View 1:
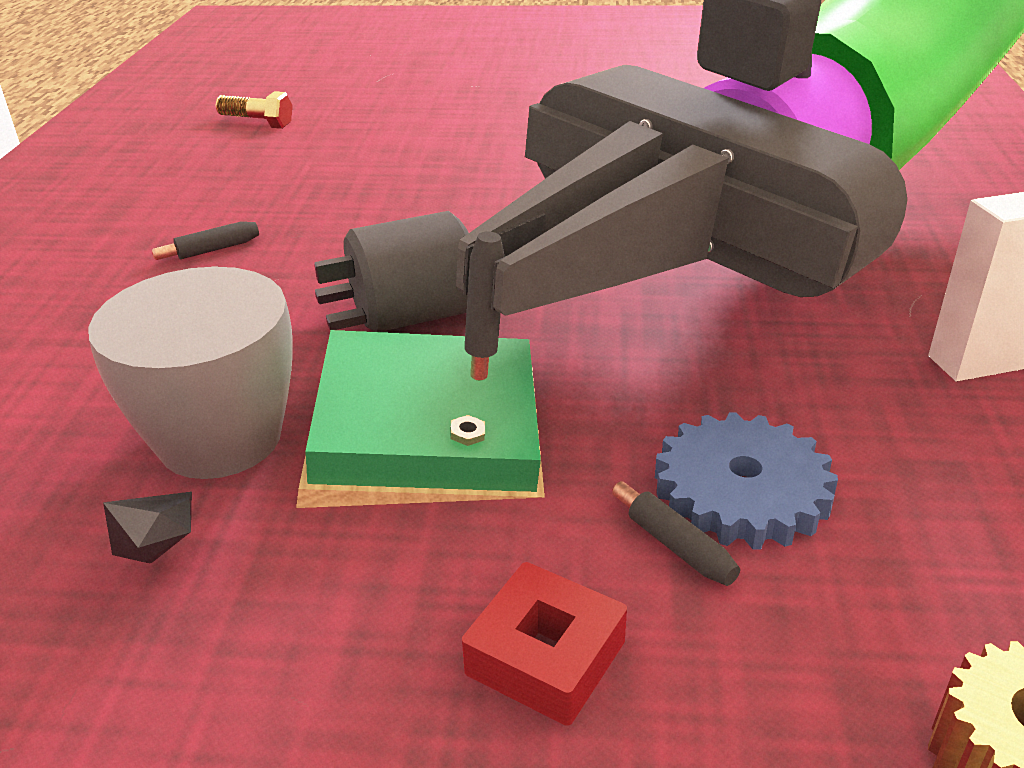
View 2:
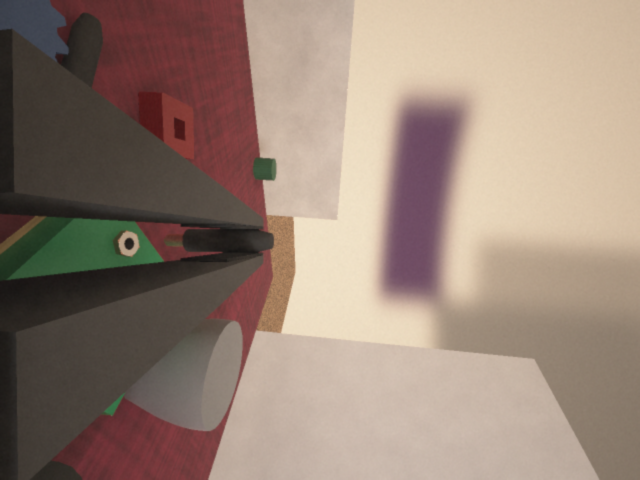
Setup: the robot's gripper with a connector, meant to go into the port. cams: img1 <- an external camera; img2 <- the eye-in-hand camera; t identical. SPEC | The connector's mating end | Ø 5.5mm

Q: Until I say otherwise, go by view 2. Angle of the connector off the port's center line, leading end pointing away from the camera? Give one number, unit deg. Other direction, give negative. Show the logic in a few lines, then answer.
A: Leading end at [166, 240]
30 mm back along its center line: [229, 240]
If it were straight, that would be at [229, 240]
The difference has a component of 0.0 px nearer to the camera
At about 1.03 px/mm, that's 0.0 / 1.03 = 0.0 mm
Its back end leans asin(0.0 / 30) = 0° that way
So: 0

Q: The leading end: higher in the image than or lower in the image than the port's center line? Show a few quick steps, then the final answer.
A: Leading end at [166, 240], port at [129, 243]
Gap along the axis ≈ 20.4 mm
Pushed straight in, it lands at [126, 239]
Its miss has a component of 4.0 px toward the top of the picture
Scale that way ≈ 2.13 px/mm
Offset = 4.0 / 2.13 = 1.9 mm
So: Higher

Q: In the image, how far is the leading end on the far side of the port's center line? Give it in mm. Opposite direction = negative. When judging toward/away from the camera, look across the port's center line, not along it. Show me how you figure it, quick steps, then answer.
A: View 2: leading end at [166, 240], port at [129, 243]
View 1: leading end at [478, 377], port at [467, 427]
Let g be the gap along the axis, d the offset away from view 2's camera, and s the offset downward in view 2
s ≈ -1.9 mm
In view 2 it looks 14.1 mm out along the axis: 0.74 g + 0.67 d + 0.01 s = 14.1
In view 1 it looks 15.9 mm out along the axis: 0.79 g - 0.45 d + 0.42 s = 15.9
Solving: g = 20.3 mm, d = -1.4 mm
So: -1.4

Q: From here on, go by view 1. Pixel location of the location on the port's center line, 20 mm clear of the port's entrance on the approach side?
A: [471, 377]

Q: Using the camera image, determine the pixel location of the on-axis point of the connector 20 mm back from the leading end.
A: [482, 323]

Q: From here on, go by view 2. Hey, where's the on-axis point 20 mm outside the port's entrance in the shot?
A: [168, 244]

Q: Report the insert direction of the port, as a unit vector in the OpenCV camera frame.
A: [-0.99, -0.01, 0.13]

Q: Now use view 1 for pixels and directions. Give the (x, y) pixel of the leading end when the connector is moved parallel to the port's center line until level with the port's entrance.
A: [475, 427]

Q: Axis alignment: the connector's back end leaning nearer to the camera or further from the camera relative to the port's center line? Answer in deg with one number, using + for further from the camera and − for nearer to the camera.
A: 0
